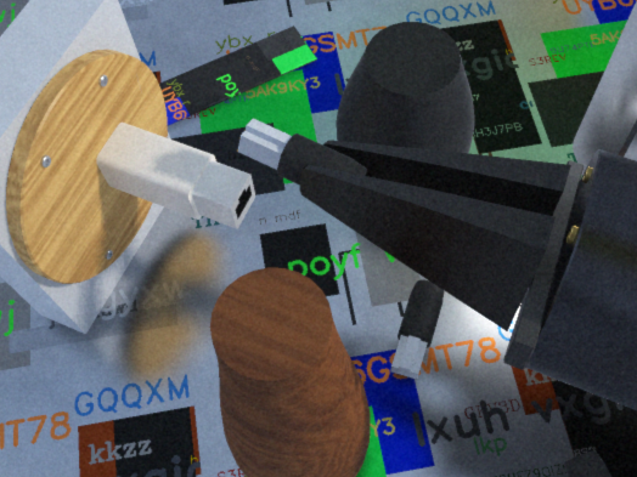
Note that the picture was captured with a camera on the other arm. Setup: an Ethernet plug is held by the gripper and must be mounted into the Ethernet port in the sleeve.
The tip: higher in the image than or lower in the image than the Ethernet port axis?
higher
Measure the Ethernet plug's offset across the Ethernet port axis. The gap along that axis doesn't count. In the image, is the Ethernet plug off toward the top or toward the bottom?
Top
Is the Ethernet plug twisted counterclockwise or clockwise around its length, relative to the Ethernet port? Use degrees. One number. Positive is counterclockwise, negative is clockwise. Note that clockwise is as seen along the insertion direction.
-22.9
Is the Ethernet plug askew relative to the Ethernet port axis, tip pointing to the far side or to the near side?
near side
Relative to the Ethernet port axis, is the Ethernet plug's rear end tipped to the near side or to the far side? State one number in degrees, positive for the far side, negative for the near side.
+6.3
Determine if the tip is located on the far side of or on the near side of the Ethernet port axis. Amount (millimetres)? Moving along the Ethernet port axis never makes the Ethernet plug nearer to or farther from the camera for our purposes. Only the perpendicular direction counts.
near side, 19.9 mm
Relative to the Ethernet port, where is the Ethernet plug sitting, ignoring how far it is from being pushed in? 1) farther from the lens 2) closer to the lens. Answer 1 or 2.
2
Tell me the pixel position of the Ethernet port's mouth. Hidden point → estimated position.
(243, 202)
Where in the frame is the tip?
(246, 135)
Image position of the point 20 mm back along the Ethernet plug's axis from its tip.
(299, 160)
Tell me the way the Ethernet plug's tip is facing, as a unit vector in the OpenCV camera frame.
[-0.90, -0.43, 0.05]
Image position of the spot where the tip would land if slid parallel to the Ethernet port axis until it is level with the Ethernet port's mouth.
(244, 134)
